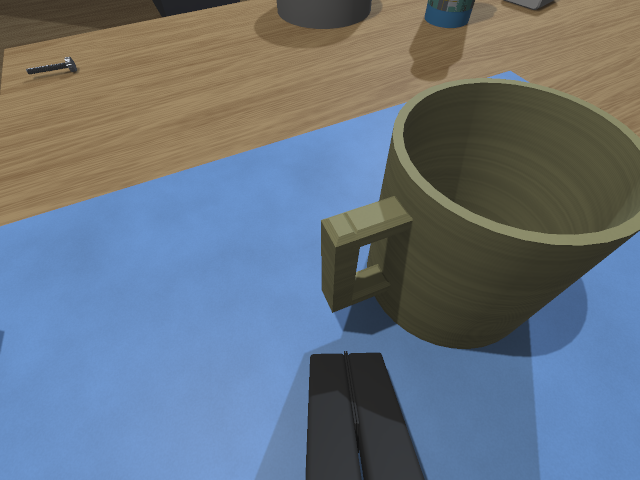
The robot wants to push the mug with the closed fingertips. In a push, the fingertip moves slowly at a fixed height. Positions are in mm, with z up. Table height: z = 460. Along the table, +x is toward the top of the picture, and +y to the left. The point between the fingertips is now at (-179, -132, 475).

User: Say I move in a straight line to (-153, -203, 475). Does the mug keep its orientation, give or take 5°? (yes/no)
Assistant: no
